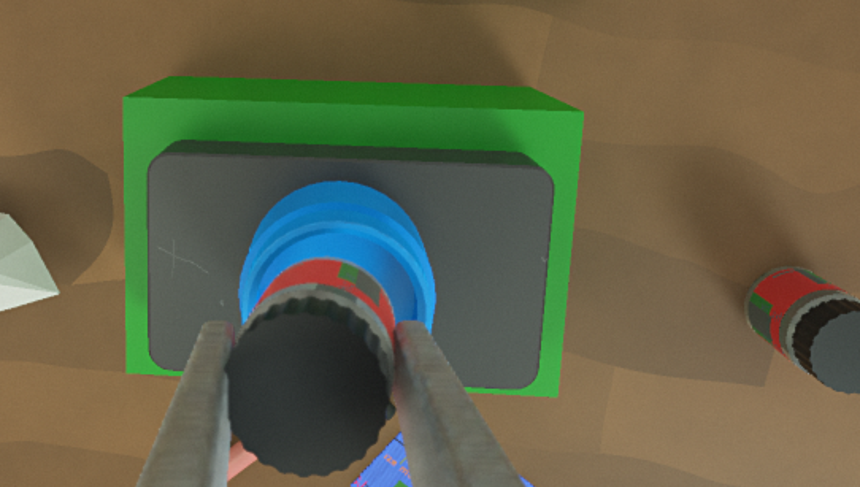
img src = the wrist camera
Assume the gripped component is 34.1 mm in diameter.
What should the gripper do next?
Swing the gripped component's tail end 4° to the right and 6° away from the viewer, pivoting on its leading end. Then slide it straight in.
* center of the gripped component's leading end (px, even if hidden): (326, 321)
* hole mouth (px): (336, 313)
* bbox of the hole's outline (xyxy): [255, 235, 418, 389]
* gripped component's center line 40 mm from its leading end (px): (308, 379)
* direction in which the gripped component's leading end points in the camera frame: [0.15, -0.07, 0.99]
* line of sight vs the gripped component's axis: 17°
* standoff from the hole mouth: 10.0 mm
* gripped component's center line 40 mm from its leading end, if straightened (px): (323, 399)
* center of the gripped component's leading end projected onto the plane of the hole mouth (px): (327, 306)
